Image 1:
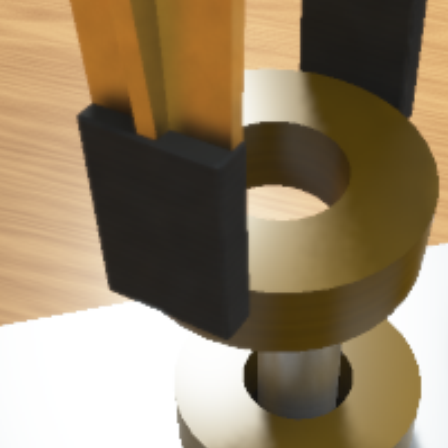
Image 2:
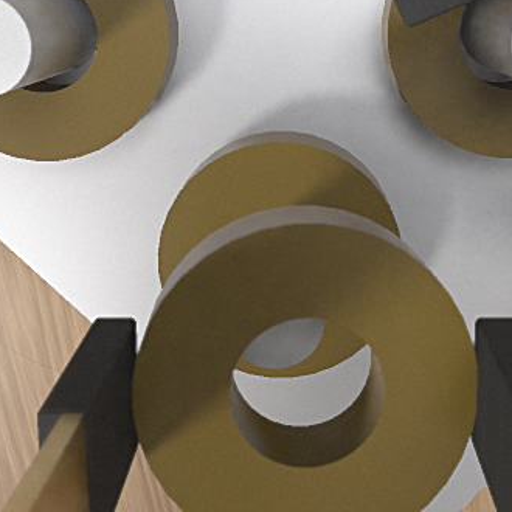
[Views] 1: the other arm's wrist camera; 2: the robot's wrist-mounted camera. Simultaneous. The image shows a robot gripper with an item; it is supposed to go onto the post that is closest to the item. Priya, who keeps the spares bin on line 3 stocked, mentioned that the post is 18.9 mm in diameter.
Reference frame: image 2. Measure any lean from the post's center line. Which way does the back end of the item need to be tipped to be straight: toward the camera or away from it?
The back end needs to be tipped away from the camera.

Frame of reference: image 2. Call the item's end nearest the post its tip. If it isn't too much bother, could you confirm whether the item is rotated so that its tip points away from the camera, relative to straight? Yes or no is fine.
Yes

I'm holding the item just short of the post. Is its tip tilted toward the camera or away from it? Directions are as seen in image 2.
Away from the camera.

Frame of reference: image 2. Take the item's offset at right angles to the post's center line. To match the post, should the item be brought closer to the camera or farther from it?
Closer

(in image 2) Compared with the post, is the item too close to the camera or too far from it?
Too far

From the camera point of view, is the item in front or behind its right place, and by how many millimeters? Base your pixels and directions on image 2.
Behind, 4 mm

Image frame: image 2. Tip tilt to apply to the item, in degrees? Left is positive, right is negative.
-4°

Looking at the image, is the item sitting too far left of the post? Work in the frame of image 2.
No

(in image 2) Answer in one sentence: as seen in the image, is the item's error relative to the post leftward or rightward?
Its error is rightward.

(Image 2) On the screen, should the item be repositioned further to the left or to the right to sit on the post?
It should be repositioned further to the left.
